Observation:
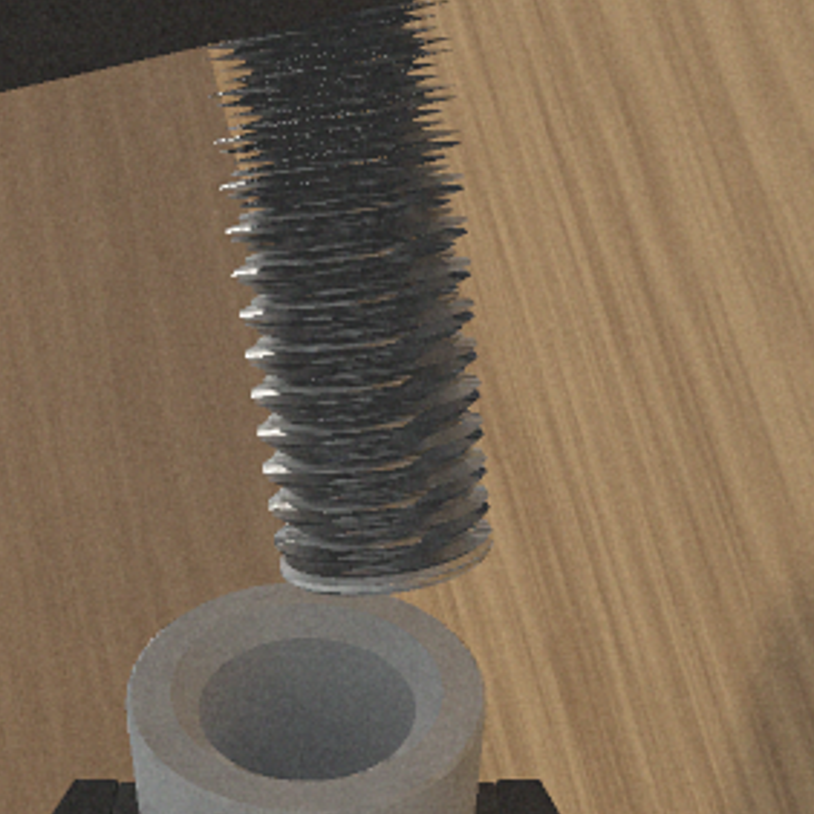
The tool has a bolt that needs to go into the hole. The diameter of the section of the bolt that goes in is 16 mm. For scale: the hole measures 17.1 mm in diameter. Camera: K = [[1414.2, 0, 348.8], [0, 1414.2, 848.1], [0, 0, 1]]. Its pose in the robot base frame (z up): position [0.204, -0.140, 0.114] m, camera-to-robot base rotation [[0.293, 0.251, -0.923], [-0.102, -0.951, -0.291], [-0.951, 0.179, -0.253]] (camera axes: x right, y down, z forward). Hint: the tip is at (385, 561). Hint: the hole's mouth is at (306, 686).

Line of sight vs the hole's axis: 50 degrees
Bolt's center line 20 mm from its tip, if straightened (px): (397, 292)
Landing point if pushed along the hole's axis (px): (380, 679)

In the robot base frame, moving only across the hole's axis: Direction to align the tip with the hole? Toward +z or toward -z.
+z

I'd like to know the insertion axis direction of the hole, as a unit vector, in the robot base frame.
[-0.50, -0.86, -0.05]

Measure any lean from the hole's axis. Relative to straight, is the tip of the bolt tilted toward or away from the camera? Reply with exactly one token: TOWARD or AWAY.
TOWARD

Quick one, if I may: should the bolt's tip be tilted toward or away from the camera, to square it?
Away

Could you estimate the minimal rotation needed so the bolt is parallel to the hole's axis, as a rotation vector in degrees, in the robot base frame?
[-2, 2, -19]

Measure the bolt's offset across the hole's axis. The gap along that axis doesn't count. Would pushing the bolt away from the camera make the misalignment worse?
Yes

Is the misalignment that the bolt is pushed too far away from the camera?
Yes

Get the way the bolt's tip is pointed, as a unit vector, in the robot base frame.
[-0.19, -0.98, -0.08]

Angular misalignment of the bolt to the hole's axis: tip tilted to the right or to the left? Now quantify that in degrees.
8 degrees right

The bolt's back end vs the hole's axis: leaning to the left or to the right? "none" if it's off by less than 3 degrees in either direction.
Left
